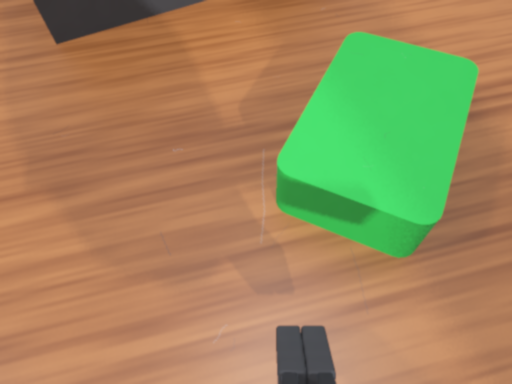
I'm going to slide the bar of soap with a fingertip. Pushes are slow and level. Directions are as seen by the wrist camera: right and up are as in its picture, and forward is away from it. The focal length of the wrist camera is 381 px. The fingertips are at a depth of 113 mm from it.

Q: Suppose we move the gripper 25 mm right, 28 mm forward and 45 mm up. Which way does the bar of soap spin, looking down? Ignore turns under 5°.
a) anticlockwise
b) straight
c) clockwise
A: b
